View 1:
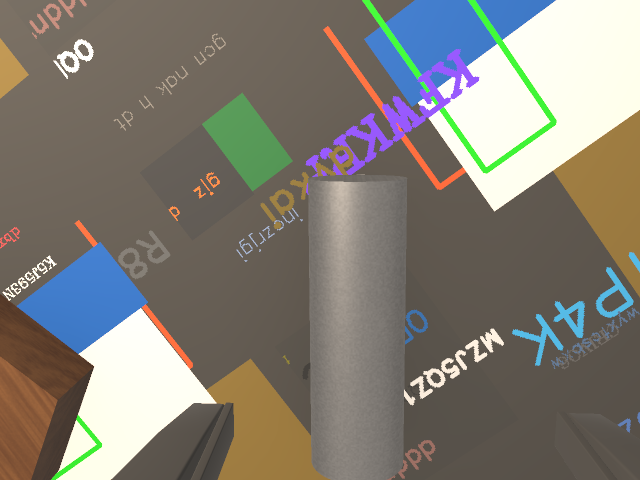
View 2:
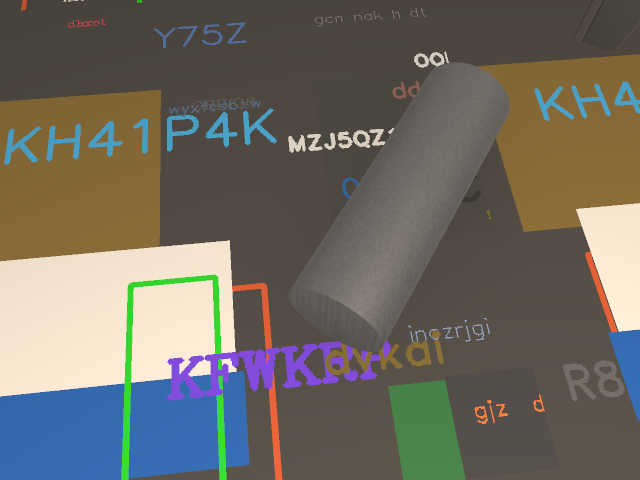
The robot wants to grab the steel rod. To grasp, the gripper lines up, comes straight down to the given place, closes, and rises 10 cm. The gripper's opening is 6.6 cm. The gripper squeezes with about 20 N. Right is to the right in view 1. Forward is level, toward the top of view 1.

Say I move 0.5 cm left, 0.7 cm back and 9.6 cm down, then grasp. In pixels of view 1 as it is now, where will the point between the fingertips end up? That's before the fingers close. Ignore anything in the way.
[359, 319]

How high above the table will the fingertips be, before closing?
2.3 cm

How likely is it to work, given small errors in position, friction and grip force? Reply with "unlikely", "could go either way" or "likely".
could go either way
